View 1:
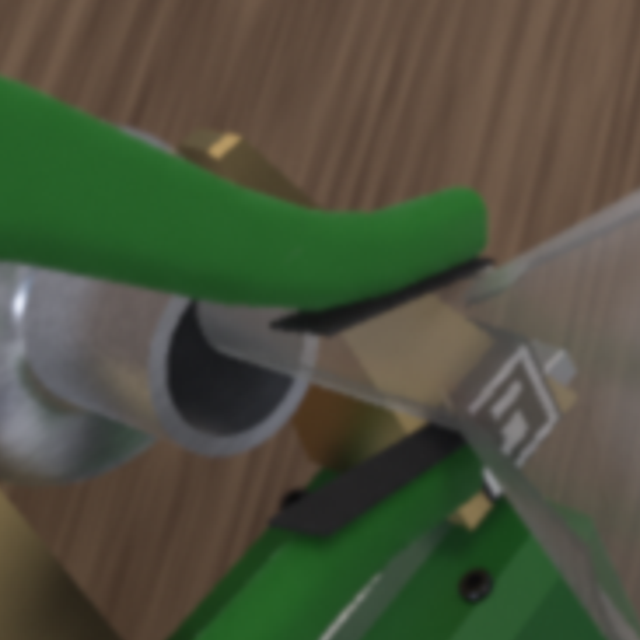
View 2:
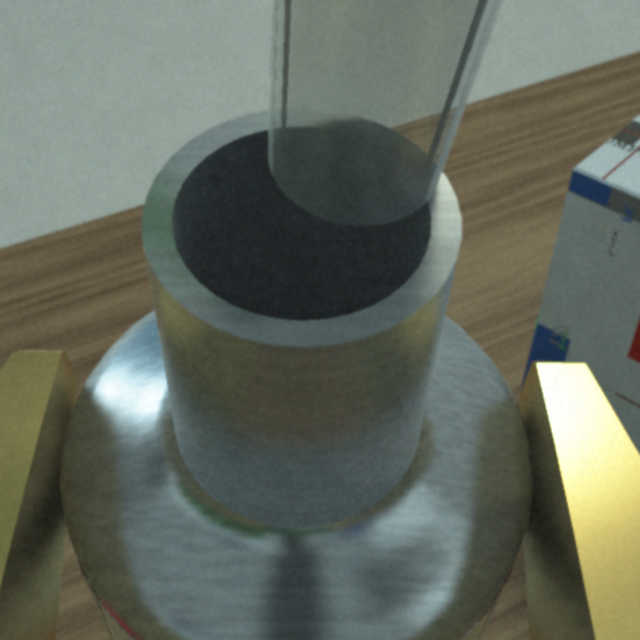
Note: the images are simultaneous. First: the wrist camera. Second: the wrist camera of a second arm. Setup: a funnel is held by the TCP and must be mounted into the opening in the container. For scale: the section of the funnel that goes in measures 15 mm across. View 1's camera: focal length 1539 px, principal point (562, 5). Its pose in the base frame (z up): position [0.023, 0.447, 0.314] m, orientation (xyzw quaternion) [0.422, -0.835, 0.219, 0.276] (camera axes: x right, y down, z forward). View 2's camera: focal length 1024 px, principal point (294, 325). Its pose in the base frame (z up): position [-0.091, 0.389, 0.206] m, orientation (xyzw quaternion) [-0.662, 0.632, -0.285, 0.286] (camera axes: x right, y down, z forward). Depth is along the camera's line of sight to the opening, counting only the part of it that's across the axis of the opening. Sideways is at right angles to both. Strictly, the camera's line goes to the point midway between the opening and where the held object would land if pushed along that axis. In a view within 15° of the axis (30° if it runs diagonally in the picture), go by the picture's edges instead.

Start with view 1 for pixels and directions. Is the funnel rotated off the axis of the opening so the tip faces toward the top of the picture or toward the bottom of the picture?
down
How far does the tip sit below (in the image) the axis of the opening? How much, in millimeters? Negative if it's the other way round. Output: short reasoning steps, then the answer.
Tip at (243, 296), opening at (237, 353)
Gap along the axis ≈ 0.6 mm
Pushed straight in, it lands at (240, 295)
Its miss has a component of 55.9 px toward the top of the picture
Scale that way ≈ 9.84 px/mm
Offset = 55.9 / 9.84 = 5.7 mm
Answer: -5.7
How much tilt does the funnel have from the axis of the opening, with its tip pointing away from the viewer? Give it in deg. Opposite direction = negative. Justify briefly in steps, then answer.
Tip at (243, 296)
50 mm back along its center line: (630, 382)
If it were straight, that would be at (600, 395)
The difference has a component of 27.3 px away from the viewer
At about 7.56 px/mm, that's 27.3 / 7.56 = 3.6 mm
Its back end leans asin(3.6 / 50) = 4° that way, so its tip points toward the viewer
Answer: -4
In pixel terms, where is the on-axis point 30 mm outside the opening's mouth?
(429, 414)
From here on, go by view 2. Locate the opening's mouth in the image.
(301, 216)
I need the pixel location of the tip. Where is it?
(354, 158)
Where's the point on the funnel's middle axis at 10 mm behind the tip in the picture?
(375, 46)
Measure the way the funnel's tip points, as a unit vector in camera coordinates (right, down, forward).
[-0.08, 0.55, 0.83]
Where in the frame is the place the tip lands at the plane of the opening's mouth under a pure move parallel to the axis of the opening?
(354, 165)
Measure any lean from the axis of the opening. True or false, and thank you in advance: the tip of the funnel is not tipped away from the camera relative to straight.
False
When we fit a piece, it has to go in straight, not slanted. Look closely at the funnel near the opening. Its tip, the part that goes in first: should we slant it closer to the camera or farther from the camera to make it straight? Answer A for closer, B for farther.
A
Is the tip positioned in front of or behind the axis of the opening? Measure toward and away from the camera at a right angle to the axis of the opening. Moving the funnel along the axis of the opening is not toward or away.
behind
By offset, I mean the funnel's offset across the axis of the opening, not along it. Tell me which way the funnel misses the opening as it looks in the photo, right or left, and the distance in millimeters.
Right, 3.4 millimeters
